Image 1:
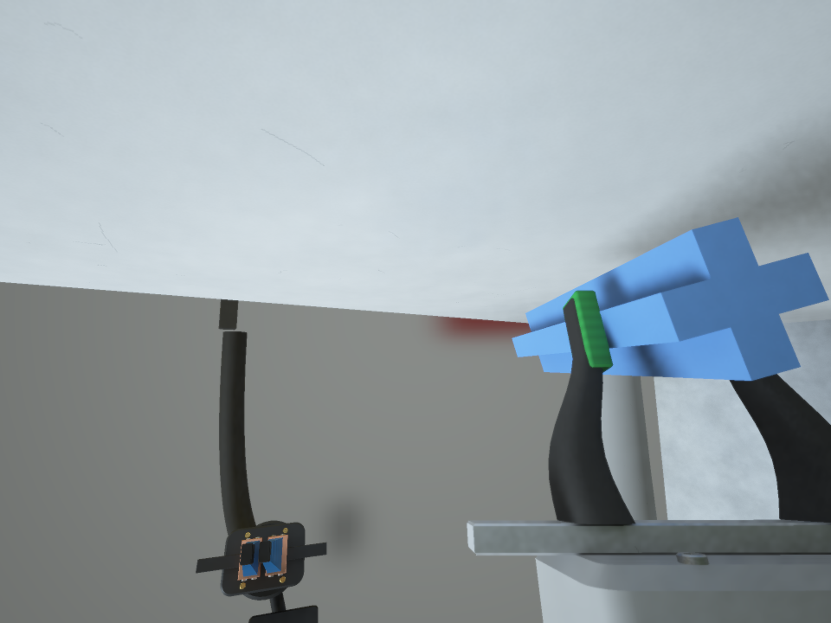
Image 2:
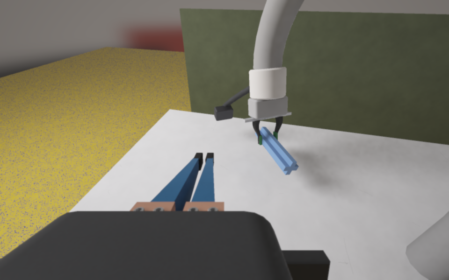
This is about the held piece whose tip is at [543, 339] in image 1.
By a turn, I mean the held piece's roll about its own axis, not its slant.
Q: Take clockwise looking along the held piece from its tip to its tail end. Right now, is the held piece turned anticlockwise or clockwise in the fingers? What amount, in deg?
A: 15 degrees clockwise

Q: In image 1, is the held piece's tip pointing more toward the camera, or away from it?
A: away
